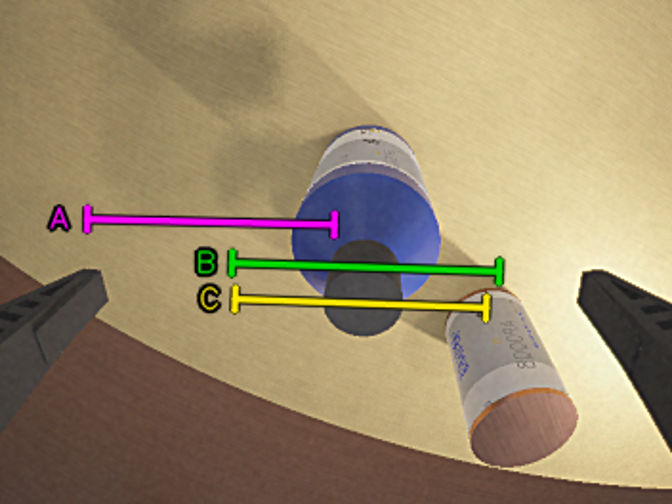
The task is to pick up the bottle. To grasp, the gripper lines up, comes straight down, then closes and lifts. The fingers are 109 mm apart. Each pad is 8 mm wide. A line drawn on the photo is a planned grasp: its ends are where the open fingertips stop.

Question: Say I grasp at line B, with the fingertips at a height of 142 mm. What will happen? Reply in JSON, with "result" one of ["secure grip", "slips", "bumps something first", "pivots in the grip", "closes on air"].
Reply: {"result": "secure grip"}
